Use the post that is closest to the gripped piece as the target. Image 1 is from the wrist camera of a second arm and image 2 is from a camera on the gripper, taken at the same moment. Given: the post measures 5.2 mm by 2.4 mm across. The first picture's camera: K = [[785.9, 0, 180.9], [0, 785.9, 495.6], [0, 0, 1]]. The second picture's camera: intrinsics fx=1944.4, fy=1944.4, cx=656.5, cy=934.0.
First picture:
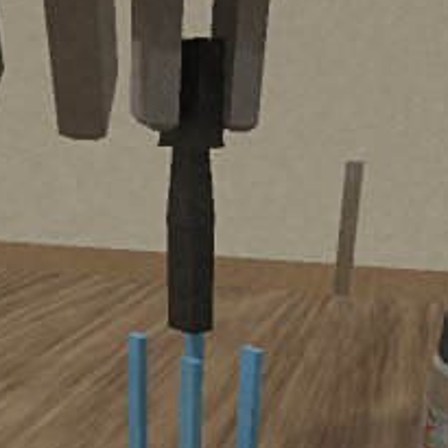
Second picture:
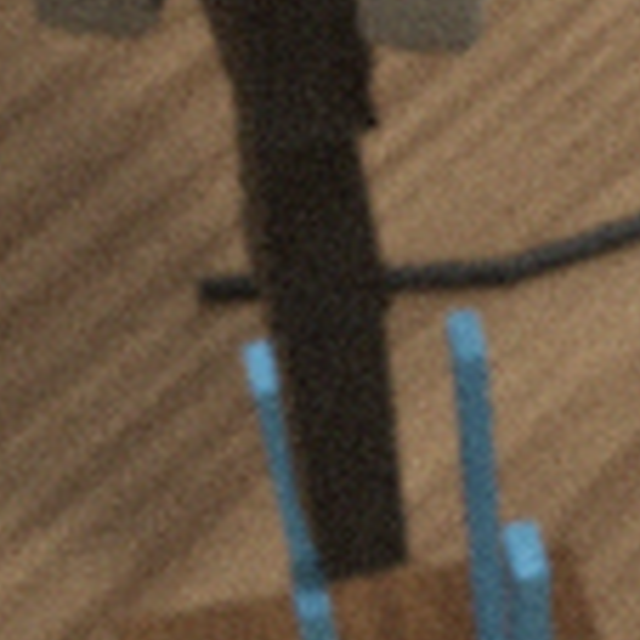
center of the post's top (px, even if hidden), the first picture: [194, 326]
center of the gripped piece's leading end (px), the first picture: [190, 329]
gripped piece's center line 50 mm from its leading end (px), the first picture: [190, 92]
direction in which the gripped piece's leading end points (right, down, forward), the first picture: [0.00, 0.89, 0.46]
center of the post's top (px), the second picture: [309, 587]
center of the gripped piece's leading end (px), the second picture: [352, 531]
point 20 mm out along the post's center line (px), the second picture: [267, 387]
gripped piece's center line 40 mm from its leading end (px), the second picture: [287, 55]
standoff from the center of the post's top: 0.7 mm
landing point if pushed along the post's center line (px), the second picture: [353, 538]
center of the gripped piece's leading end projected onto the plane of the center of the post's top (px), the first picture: [190, 332]

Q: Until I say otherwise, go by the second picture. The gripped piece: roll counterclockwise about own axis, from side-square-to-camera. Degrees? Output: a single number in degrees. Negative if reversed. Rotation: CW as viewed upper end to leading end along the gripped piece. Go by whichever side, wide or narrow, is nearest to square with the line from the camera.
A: 9

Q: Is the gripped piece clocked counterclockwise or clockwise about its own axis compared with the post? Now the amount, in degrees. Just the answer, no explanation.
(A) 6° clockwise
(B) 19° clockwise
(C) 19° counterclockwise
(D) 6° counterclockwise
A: D

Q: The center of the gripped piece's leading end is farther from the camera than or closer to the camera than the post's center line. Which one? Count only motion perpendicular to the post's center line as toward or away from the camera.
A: farther

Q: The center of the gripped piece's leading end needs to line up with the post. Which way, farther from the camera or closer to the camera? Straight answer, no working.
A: closer

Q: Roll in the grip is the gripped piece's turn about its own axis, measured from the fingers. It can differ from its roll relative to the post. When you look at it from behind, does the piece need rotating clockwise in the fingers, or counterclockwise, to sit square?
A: clockwise

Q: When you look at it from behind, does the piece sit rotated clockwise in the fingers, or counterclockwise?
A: counterclockwise

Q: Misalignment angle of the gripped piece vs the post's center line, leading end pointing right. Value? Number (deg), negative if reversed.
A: -1
